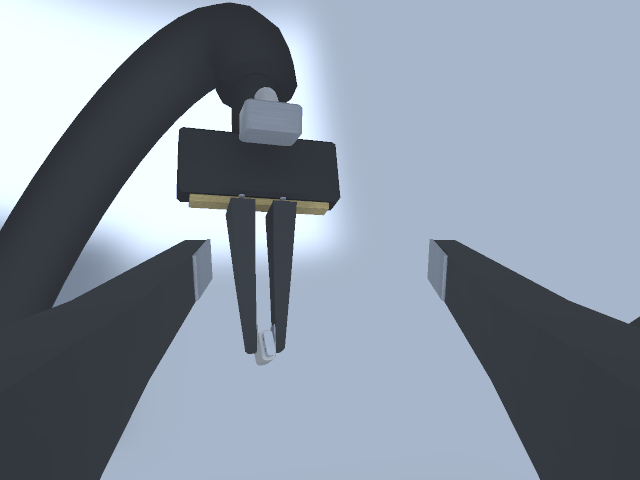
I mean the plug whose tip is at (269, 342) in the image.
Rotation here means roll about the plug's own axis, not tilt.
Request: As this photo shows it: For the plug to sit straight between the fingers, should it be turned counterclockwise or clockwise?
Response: Clockwise
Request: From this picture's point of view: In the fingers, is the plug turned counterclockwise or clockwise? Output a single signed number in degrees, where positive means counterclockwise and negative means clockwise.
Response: 9
